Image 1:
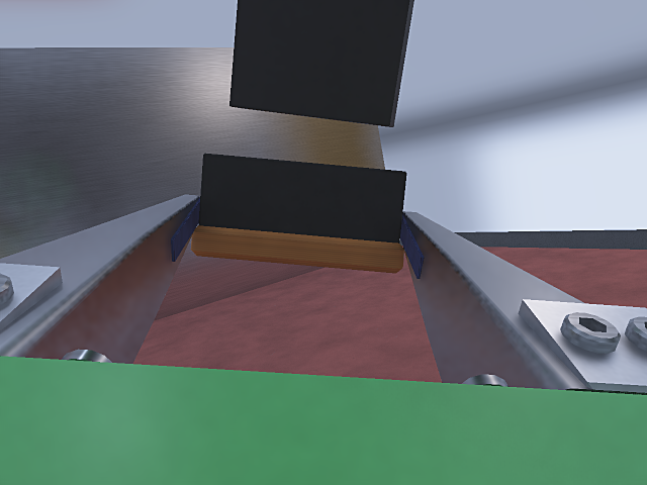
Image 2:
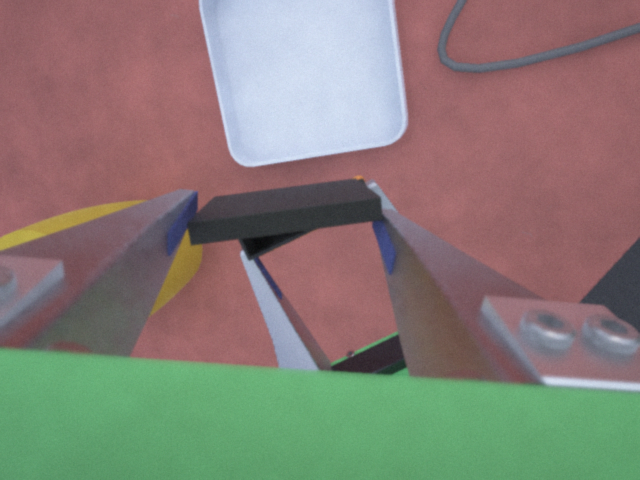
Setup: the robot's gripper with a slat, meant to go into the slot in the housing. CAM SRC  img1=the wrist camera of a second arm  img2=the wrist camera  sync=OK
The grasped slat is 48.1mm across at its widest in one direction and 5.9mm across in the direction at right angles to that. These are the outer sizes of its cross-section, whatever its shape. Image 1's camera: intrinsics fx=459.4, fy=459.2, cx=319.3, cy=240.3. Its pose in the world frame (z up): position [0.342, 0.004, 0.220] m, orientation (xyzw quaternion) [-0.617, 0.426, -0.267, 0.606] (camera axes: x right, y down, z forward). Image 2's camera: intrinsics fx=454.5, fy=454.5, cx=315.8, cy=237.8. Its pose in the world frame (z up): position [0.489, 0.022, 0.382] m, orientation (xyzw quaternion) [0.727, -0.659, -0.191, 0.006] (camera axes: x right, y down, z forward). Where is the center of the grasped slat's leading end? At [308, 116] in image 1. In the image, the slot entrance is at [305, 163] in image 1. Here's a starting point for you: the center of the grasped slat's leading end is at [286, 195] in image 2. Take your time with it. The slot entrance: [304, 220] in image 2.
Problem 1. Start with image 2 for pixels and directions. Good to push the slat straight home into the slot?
No. Swing the slat's tail end 6 degrees left and 7 degrees up in the image, pivoting on its leading end. Turn it 19 degrees counterclockwise, as seen from its tail end. Shift the slat 5.2 mm right and 9.3 mm down in the image. Then guide it straight in.

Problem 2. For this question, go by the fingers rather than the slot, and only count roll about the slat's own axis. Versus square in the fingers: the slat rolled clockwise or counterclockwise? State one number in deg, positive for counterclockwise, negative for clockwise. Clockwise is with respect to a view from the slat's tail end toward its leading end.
13

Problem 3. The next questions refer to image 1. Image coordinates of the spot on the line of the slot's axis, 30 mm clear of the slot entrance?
[315, 46]

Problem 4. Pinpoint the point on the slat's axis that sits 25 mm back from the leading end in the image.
[320, 22]

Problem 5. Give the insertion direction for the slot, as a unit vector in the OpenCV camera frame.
[-0.09, 0.99, 0.09]

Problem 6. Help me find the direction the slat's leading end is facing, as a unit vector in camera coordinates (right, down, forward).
[-0.13, 0.96, 0.24]

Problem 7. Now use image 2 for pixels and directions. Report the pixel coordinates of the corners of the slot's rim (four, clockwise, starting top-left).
[241, 239], [361, 182], [369, 200], [250, 257]

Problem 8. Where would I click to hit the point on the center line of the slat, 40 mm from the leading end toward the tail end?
[286, 218]

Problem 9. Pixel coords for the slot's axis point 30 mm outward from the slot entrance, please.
[298, 227]

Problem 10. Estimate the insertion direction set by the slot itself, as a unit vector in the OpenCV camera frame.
[0.04, -0.11, 0.99]

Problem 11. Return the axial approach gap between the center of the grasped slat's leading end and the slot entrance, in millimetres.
14.1 mm

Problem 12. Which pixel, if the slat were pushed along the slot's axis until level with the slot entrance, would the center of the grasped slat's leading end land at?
[290, 195]

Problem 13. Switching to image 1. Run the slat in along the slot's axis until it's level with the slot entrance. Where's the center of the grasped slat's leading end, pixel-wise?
[304, 166]
